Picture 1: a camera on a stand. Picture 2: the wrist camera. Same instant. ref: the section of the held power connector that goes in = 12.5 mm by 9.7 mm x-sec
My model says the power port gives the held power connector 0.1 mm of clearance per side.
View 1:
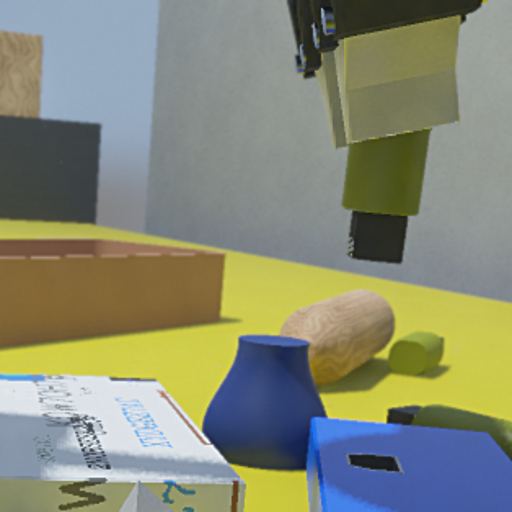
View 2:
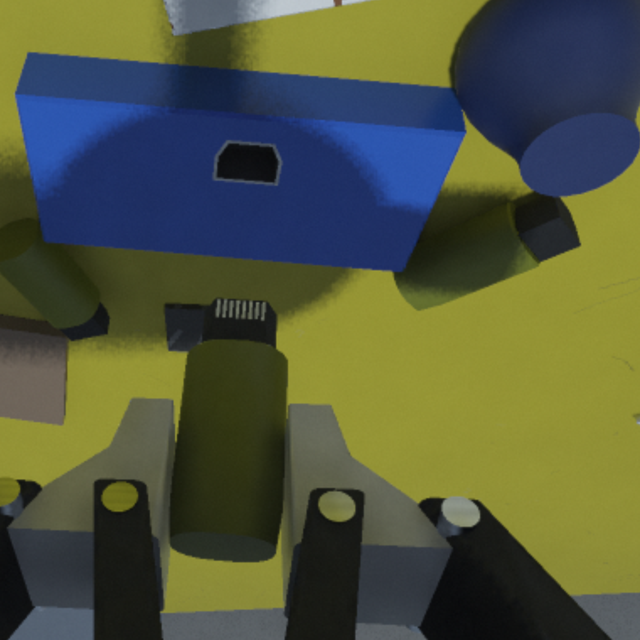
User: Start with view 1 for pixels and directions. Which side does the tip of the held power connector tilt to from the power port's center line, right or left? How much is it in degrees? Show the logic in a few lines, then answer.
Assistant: Tip at (372, 259)
20 mm back along its center line: (386, 159)
If it were straight, that would be at (383, 158)
The difference has a component of 2.8 px right
At about 5.1 px/mm, that's 2.8 / 5.1 = 0.5 mm
Its back end leans asin(0.5 / 20) = 1° that way, so its tip points left
So: Left, 1 degree
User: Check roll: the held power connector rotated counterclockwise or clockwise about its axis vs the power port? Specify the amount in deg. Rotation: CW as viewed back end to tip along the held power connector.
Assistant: Counterclockwise, 4 degrees
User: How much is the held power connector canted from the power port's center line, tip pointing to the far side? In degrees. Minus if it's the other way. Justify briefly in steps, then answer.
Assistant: If it were straight, the held power connector would be seen about 87° from end-on
It's seen about 86° from end-on
Its back end leans 87 - 86 = 1° to the near side, so its tip points to the far side
So: +1
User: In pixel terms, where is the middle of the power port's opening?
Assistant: (373, 462)
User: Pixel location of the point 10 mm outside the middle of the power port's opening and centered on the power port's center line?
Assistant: (378, 416)
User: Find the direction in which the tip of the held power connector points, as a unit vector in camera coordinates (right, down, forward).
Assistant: [-0.09, 0.97, 0.22]
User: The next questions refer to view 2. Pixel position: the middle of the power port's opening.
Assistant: (248, 163)
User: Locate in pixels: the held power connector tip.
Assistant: (240, 314)
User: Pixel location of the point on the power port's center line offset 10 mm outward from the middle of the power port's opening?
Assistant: (246, 197)
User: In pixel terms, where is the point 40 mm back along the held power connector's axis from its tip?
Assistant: (222, 542)
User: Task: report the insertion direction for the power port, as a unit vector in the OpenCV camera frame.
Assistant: [0.07, -0.84, 0.53]
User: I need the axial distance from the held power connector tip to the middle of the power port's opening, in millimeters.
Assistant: 42.4 mm
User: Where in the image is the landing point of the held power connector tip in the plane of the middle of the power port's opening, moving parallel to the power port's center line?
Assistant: (249, 145)
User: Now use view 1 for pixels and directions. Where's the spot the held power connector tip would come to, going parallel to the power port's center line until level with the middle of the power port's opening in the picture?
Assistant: (351, 460)
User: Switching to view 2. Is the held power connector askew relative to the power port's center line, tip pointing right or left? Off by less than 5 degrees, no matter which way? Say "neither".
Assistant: neither
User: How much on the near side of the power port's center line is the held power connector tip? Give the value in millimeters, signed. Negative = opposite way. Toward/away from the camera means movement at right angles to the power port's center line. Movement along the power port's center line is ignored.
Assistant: +4.6
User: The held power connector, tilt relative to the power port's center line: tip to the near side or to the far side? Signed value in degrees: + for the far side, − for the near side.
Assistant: -1
